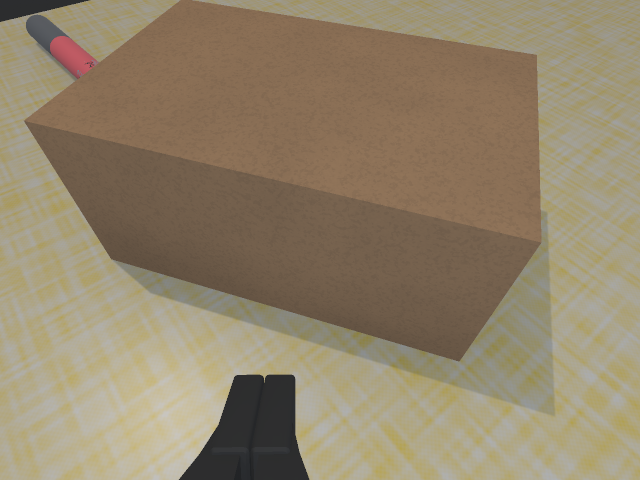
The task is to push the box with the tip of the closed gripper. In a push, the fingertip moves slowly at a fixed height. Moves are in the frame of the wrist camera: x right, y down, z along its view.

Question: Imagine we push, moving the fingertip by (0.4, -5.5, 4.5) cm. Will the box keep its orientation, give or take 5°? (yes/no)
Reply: yes
